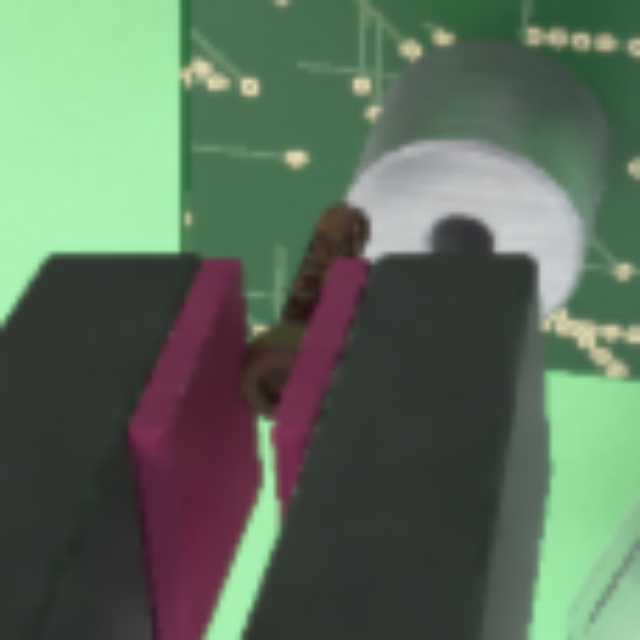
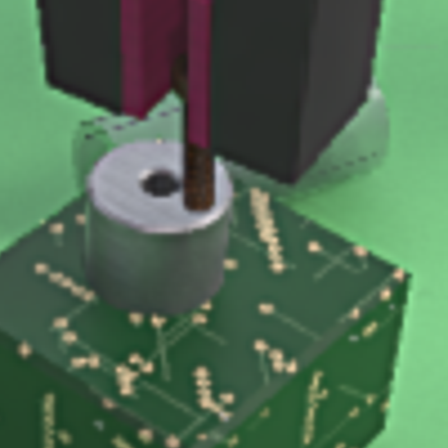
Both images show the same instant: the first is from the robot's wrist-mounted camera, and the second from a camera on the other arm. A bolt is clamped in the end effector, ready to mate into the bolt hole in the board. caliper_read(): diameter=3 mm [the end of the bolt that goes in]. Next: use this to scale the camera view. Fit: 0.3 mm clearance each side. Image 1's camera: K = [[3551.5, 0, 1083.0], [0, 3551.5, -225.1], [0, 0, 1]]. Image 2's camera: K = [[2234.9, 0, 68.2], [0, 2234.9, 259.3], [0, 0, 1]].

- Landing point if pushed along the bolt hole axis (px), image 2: (196, 221)
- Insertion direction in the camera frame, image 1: [0.02, -0.47, 0.88]
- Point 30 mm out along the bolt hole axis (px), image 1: (350, 615)
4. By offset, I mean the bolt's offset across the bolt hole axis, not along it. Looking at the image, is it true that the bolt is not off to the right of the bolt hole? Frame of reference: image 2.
No
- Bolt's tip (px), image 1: (345, 225)
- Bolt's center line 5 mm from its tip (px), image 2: (198, 162)
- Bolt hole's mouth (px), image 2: (160, 182)
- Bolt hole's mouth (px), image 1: (461, 245)
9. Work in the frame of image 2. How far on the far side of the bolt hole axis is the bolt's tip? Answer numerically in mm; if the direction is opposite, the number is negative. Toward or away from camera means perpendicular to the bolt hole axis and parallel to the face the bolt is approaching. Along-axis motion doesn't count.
-5.2
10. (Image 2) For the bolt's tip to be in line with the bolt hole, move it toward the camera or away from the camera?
Away
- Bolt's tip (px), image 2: (198, 203)
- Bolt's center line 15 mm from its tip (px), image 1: (287, 375)
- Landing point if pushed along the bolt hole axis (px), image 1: (353, 202)
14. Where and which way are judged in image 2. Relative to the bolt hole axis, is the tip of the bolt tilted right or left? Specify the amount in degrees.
Right, 4°
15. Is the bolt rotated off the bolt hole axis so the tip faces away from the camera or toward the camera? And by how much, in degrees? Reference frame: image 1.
Away, 5°
